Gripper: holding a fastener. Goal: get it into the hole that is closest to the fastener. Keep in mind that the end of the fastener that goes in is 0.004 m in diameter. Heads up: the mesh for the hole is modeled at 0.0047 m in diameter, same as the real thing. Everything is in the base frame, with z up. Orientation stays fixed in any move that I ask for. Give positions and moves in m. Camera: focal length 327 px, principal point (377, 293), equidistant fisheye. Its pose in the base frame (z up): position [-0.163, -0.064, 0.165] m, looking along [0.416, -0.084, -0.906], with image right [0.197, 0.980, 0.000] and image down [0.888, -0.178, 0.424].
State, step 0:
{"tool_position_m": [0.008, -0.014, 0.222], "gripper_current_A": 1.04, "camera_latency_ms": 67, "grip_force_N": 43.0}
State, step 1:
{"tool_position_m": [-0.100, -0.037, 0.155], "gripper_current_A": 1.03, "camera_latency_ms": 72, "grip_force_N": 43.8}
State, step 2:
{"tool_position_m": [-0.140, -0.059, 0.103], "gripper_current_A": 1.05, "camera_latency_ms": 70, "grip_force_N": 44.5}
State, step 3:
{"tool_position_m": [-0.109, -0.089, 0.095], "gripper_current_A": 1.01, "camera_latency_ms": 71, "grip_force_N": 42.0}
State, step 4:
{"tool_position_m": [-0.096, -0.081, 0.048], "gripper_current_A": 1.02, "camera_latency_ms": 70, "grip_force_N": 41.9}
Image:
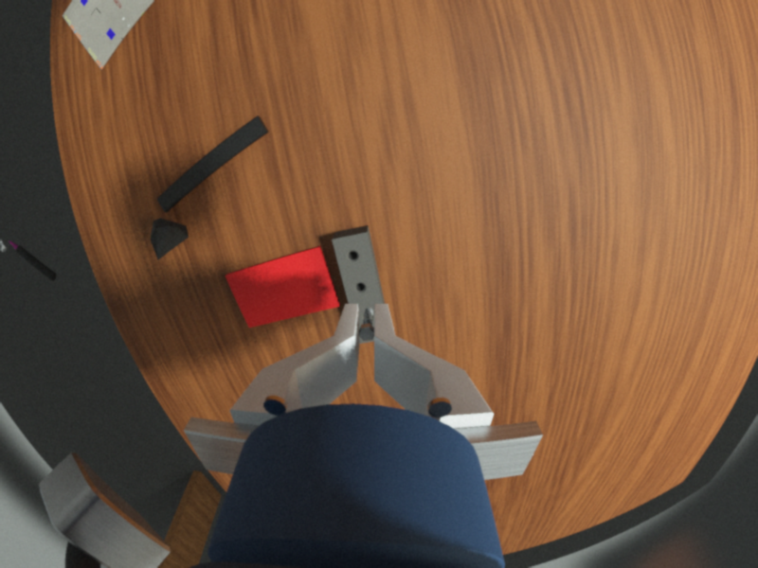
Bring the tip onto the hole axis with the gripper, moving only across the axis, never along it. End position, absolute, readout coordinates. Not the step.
[-0.097, -0.086, 0.048]
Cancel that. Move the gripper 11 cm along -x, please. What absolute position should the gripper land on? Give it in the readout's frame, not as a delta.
[-0.206, -0.081, 0.048]
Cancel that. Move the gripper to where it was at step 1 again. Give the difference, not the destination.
[-0.004, 0.044, 0.107]
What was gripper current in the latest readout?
1.02 A
